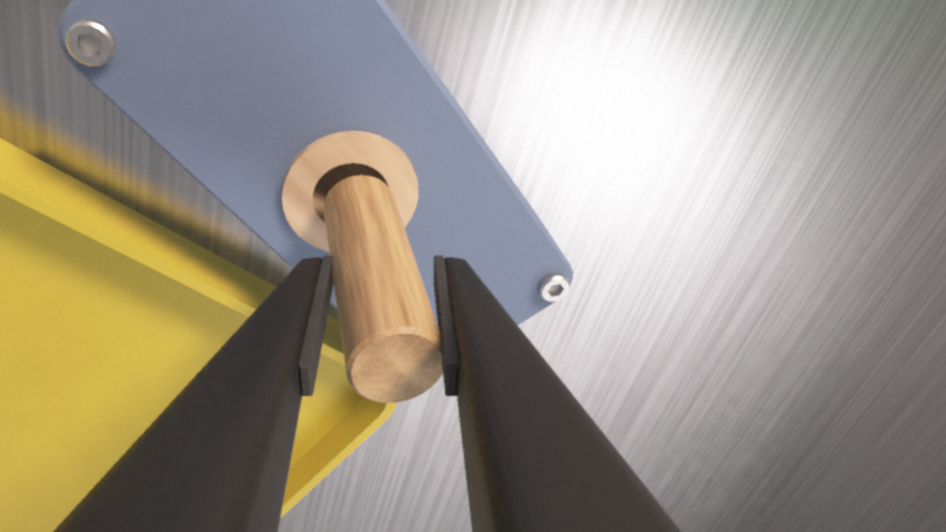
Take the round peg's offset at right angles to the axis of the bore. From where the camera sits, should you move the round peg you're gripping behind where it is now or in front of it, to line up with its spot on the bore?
In front
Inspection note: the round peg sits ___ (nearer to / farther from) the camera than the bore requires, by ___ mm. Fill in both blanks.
Farther from, 1.3 mm
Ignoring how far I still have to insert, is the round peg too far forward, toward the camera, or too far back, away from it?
It's too far back.
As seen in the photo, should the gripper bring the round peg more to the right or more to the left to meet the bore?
It should bring it more to the left.
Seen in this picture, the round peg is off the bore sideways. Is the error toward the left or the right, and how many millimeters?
Toward the right, 1.0 mm
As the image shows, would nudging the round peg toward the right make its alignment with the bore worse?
Yes
